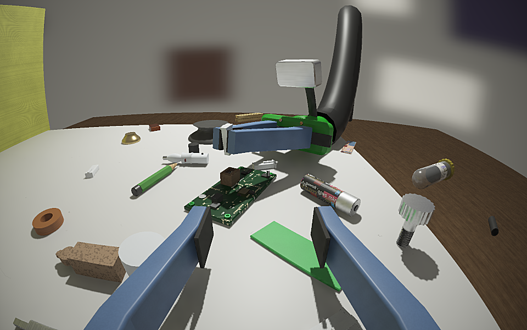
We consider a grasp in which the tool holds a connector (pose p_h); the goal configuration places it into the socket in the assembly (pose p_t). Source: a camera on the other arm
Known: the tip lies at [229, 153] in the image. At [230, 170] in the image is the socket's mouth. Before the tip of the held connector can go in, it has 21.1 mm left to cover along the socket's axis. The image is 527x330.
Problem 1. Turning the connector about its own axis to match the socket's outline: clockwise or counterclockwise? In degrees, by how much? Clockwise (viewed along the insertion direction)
Unclear from this view: probably between 22 degrees clockwise and 22 degrees counterclockwise. I'd look again from closer, or from another side.

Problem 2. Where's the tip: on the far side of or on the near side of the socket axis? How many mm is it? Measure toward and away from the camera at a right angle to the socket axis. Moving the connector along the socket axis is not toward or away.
Unclear from this view: probably between 7.0 mm to the near side and 4.0 mm to the far side. I'd look again from closer, or from another side.

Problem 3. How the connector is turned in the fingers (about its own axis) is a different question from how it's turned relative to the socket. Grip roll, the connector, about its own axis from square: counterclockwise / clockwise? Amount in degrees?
Can't tell exactly from this view: probably between 0 degrees and 44 degrees counterclockwise. I'd look again from closer, or from another side.

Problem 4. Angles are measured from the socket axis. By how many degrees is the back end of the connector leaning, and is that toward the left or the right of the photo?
5°, toward the left.

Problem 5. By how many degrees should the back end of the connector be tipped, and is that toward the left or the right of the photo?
5°, toward the right.

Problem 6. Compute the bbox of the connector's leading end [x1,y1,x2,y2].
[224, 150, 235, 156]

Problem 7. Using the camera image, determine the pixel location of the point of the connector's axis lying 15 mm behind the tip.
[228, 139]

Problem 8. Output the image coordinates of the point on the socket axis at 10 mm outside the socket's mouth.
[229, 162]
